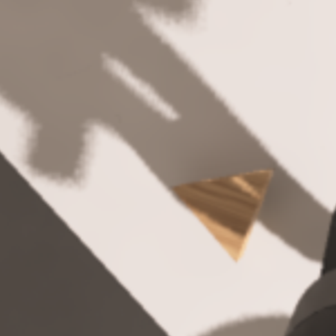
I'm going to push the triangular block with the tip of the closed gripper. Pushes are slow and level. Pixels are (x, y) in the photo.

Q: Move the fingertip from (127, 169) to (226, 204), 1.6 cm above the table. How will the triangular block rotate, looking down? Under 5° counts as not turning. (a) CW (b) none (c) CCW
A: b
